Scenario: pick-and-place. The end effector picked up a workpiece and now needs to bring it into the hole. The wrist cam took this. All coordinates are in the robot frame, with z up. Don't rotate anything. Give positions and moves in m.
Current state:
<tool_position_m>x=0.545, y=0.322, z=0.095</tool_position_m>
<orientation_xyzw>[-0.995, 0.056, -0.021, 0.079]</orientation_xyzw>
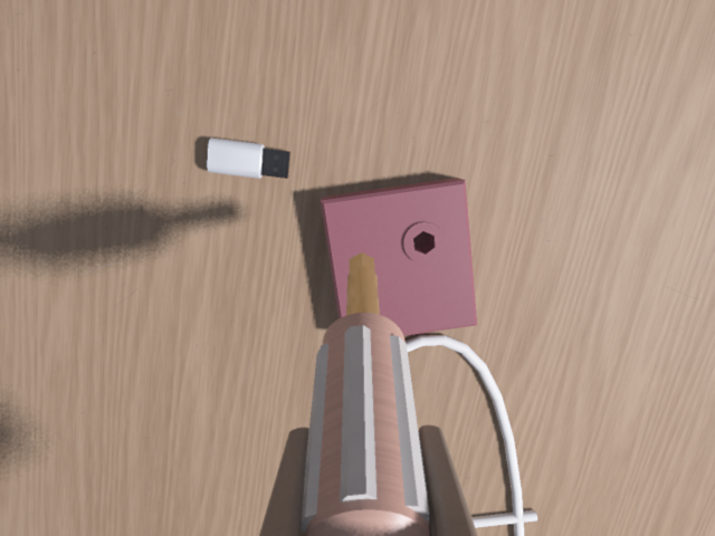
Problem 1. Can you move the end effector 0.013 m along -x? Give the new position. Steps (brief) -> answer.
Now at x=0.545, y=0.322, z=0.095
Move by x=-0.013, y=0.000, z=0.000
x: 0.545 - 0.013 = 0.532
y: 0.322 + 0.000 = 0.322
z: 0.095 + 0.000 = 0.095
=> x=0.532, y=0.322, z=0.095
